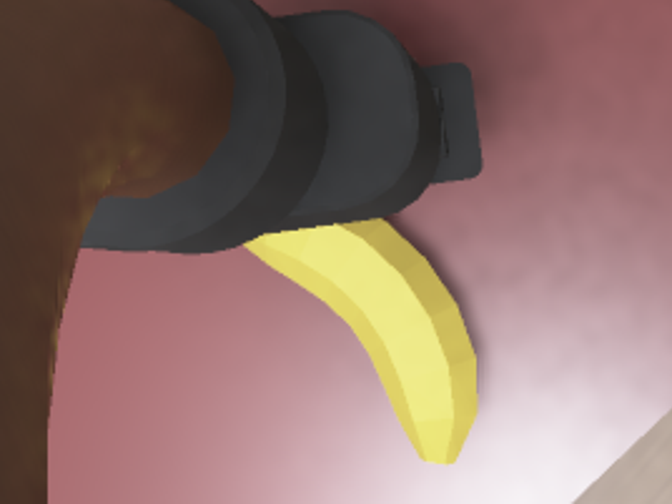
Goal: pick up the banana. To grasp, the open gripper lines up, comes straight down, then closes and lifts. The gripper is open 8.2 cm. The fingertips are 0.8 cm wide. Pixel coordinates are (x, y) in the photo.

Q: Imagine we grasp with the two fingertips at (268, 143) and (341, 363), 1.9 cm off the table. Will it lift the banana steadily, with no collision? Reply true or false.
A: false
